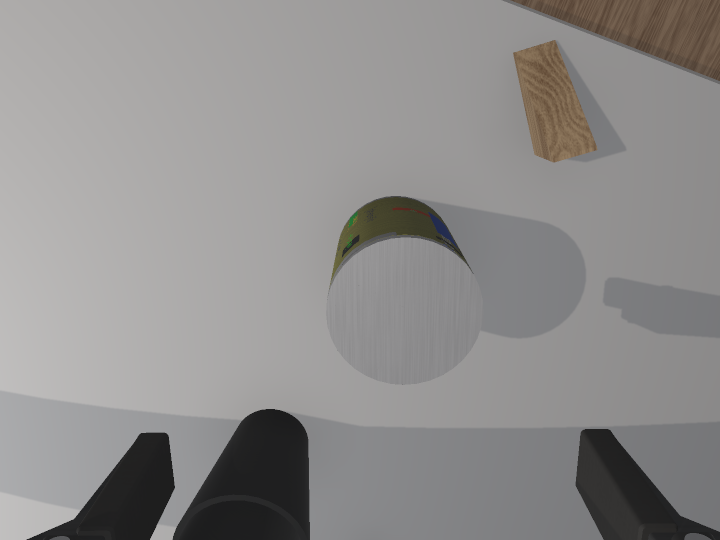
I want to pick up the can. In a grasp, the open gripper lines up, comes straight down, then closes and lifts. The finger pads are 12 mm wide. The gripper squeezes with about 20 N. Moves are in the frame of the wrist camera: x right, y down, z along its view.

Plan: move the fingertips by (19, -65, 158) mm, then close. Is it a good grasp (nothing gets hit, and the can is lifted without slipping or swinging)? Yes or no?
No

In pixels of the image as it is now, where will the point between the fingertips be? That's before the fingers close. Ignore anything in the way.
(406, 225)

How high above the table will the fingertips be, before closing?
87 mm

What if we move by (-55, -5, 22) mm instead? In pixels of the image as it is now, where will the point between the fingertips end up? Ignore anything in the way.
(166, 414)

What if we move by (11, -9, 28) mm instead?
(409, 396)
